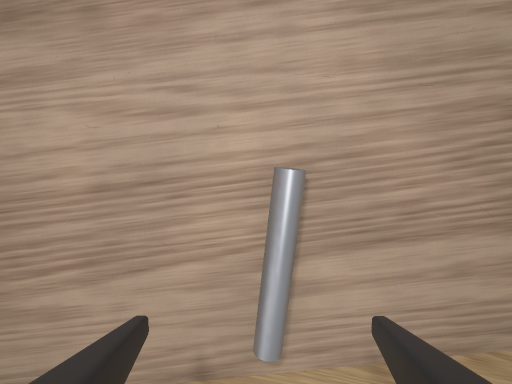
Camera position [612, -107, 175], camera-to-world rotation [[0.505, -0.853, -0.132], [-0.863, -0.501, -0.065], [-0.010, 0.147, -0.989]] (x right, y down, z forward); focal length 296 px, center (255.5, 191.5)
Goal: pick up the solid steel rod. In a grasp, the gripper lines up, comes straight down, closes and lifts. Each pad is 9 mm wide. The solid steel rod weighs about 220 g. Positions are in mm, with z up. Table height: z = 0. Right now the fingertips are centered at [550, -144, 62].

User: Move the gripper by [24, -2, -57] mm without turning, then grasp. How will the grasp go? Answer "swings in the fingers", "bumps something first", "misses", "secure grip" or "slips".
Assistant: secure grip
